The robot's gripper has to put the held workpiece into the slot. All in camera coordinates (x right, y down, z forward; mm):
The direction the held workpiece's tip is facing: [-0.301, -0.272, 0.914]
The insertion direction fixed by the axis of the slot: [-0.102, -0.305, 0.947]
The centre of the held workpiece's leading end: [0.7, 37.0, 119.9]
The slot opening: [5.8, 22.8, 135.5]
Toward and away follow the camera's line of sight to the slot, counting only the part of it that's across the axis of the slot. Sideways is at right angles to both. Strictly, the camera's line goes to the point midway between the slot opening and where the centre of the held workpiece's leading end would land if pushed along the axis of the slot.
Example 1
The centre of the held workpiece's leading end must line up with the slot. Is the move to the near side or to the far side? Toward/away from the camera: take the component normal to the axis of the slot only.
near side

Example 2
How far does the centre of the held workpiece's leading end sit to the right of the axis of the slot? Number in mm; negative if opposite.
-9

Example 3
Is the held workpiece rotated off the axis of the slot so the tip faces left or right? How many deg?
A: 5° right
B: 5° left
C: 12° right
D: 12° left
D
